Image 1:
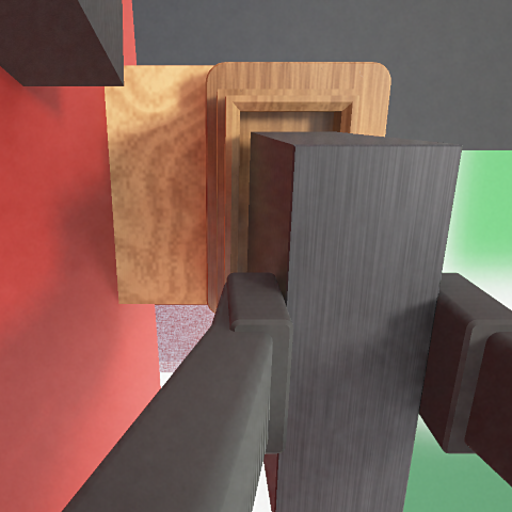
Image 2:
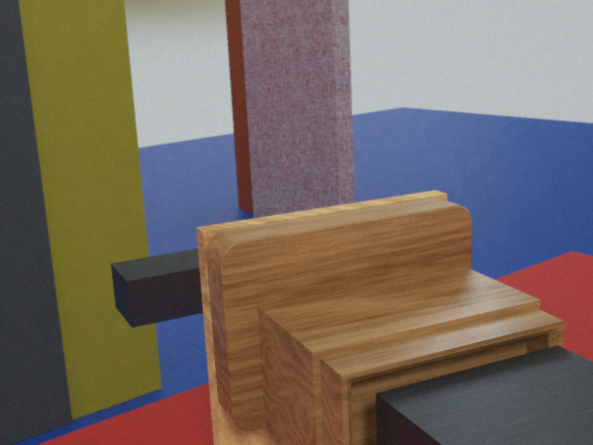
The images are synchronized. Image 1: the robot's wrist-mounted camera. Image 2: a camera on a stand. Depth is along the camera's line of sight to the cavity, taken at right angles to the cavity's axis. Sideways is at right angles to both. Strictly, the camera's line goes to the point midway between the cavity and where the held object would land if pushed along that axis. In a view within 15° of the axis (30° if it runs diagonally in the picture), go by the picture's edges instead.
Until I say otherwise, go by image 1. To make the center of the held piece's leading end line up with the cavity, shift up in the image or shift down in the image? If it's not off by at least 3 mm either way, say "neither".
neither
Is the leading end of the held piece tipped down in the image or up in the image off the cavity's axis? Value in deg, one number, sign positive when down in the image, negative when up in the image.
-0.4
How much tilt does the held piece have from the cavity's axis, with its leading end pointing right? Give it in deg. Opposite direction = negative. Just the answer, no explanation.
-0.5
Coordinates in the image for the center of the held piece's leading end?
[286, 248]
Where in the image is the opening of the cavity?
[285, 237]
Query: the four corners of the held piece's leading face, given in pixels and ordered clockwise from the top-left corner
[250, 131], [334, 131], [317, 348], [245, 348]
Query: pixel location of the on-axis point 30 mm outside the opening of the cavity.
[304, 266]
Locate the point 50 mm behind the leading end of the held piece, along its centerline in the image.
[325, 313]
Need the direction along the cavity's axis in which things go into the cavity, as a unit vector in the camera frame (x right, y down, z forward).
[0.00, -0.35, 0.94]
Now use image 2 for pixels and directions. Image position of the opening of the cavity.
[459, 402]
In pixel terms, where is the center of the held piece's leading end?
[471, 403]
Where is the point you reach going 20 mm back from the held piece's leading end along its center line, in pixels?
[520, 436]
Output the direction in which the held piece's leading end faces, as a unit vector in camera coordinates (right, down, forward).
[-0.41, -0.20, 0.89]
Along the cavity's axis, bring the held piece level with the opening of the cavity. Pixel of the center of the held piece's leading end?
[467, 400]
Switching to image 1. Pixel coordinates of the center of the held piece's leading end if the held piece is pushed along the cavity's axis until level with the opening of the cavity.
[285, 246]
